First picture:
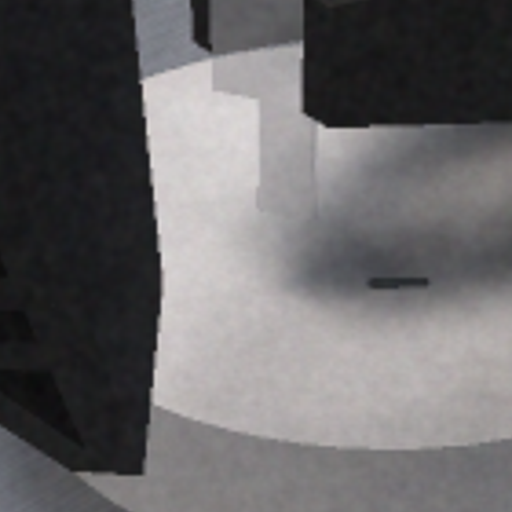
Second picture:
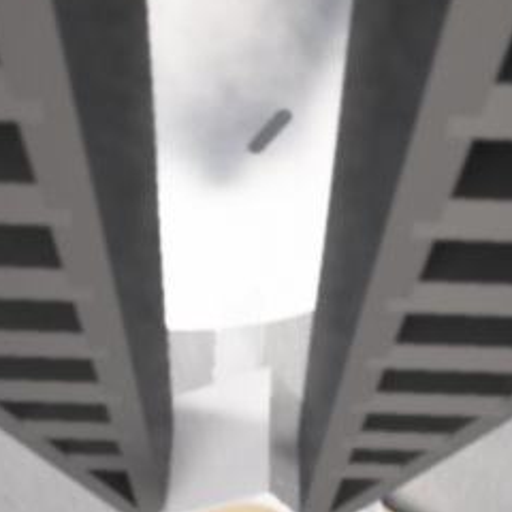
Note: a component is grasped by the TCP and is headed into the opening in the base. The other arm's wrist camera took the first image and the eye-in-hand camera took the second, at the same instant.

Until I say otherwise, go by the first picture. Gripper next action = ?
Roll the component 24° counterclockwise, as seen from its rear end. Shift the component 14.3 mm right and 7.9 mm to the far side. Then push it straight in.
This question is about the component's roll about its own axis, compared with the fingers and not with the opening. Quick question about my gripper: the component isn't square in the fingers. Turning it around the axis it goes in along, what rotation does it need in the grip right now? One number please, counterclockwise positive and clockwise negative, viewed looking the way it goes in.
-32°
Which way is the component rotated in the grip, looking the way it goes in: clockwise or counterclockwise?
counterclockwise
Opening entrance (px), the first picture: [398, 282]
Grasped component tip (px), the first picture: [287, 214]
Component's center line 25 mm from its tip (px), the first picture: [288, 27]
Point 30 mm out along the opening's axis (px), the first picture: [409, 78]
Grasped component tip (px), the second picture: [241, 296]
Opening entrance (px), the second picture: [269, 132]
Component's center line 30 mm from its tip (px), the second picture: [235, 482]
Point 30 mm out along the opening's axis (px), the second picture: [267, 304]
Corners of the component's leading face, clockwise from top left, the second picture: [217, 302], [260, 285], [265, 291], [221, 307]
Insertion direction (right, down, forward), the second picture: [0.02, -0.86, 0.51]
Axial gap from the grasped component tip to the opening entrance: 15.1 mm
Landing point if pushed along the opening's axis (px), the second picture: [243, 220]
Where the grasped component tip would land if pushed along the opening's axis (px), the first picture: [286, 314]
